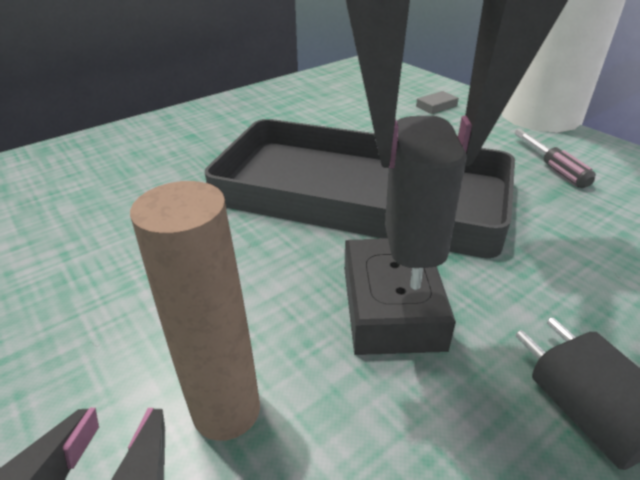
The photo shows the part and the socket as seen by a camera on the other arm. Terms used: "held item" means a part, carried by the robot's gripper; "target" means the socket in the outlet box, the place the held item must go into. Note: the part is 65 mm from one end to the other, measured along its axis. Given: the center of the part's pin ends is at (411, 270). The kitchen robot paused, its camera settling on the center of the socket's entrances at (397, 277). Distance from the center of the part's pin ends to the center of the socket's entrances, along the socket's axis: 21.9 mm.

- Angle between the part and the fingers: 2.3°
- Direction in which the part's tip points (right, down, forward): [0.05, 0.75, 0.67]
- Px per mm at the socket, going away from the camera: 1.3
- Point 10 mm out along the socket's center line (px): (399, 262)
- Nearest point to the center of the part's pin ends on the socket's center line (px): (401, 242)
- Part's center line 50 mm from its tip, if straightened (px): (426, 169)
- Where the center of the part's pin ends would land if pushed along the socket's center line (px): (406, 305)
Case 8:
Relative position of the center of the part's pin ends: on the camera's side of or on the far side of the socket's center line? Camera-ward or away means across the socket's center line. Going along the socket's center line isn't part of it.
Camera's side
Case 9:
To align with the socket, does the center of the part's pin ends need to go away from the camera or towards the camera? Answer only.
Away
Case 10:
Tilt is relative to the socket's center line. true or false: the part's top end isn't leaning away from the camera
true
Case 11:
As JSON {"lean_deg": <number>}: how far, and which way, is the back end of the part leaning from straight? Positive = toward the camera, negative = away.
{"lean_deg": 3.1}
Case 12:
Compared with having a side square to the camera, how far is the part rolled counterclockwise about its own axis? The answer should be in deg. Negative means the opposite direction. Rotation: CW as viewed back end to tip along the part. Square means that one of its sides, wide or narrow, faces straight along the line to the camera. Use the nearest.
14.3
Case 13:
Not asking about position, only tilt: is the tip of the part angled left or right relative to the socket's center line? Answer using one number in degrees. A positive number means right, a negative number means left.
1.1
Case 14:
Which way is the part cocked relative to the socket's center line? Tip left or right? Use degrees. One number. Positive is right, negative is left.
1.1
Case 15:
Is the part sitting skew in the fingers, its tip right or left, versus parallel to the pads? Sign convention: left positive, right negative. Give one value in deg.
-1.9
